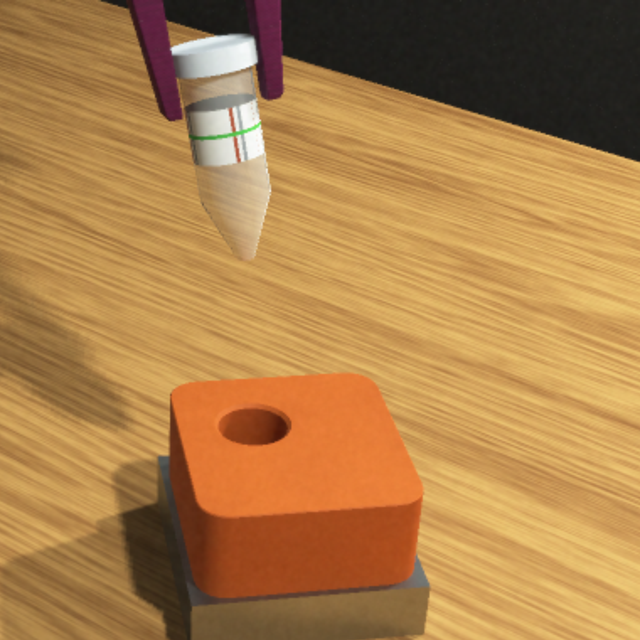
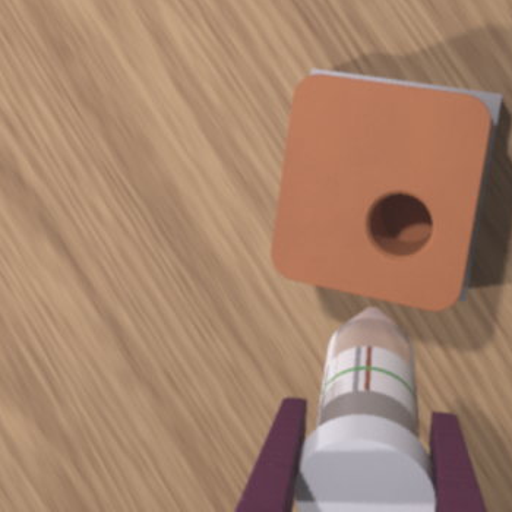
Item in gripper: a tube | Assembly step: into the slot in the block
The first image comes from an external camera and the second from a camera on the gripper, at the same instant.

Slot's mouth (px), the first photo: (253, 423)
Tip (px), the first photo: (245, 258)
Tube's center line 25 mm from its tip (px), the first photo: (231, 170)
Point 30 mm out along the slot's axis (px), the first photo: (257, 333)
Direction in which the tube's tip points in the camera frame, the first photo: [0.16, 0.90, 0.41]
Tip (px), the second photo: (373, 315)
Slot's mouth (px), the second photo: (400, 225)
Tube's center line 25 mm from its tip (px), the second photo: (370, 375)
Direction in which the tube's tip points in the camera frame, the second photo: [0.14, -0.30, 0.94]
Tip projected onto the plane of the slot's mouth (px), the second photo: (395, 274)
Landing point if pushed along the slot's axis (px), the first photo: (240, 395)
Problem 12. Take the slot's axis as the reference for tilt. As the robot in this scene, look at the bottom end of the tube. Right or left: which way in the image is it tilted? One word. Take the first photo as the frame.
right
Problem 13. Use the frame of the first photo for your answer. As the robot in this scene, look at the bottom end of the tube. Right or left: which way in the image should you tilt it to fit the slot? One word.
left
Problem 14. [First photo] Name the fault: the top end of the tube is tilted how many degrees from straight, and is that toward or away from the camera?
10 degrees away from the camera
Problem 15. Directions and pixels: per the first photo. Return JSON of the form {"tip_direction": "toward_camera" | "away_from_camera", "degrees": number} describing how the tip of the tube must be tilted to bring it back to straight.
{"tip_direction": "away_from_camera", "degrees": 10}
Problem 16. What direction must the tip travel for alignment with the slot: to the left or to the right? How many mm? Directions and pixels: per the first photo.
4.1 mm right
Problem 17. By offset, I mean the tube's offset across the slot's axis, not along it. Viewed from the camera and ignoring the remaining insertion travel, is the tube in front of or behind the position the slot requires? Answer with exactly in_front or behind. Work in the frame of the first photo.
behind
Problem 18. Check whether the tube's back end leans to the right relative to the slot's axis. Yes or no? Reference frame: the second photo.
Yes
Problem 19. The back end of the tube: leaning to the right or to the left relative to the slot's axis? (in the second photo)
Right
